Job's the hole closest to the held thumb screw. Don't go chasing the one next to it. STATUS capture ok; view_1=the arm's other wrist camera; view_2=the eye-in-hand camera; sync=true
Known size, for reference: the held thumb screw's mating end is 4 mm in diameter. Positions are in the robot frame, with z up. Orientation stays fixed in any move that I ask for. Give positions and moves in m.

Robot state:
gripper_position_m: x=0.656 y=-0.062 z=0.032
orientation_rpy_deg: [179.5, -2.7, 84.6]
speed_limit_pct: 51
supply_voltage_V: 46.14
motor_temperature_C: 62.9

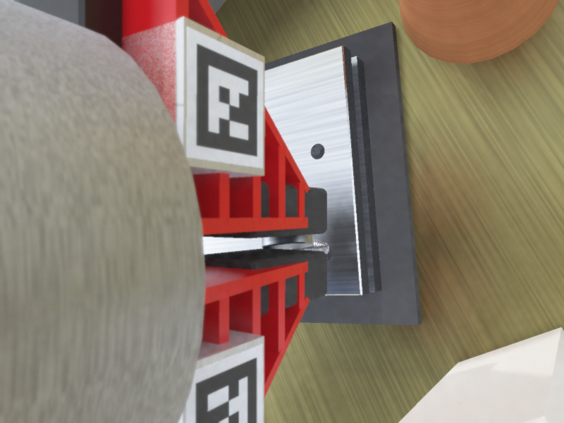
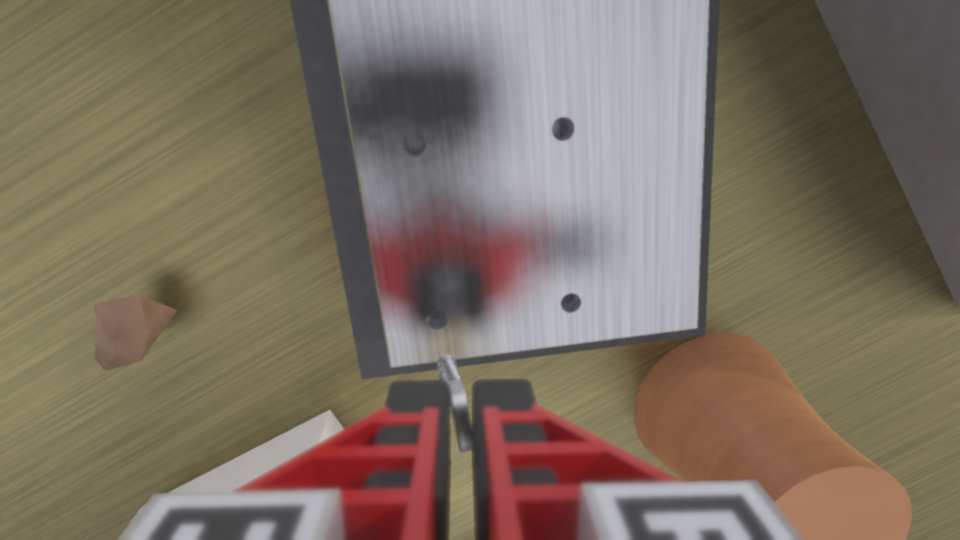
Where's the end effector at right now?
x=0.656 y=-0.062 z=0.032
